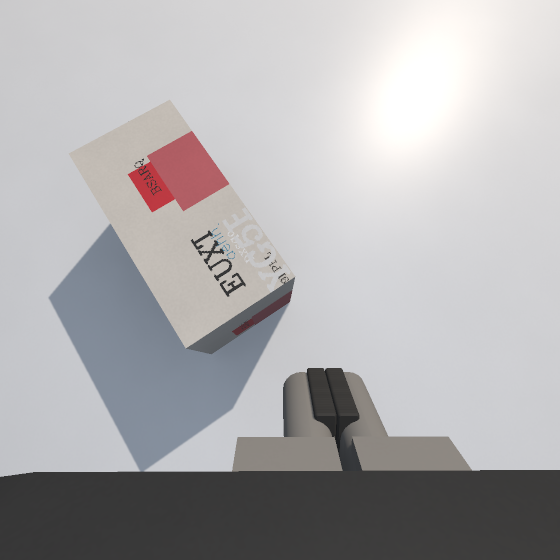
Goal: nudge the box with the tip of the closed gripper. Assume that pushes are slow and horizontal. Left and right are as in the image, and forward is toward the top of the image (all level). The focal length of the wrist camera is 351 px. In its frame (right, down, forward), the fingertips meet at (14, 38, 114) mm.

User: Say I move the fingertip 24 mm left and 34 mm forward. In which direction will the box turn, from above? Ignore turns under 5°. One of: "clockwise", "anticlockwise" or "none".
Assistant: none

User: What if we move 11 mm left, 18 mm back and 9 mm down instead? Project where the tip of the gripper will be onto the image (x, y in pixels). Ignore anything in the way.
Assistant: (288, 451)

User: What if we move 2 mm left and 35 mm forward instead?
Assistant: (316, 291)
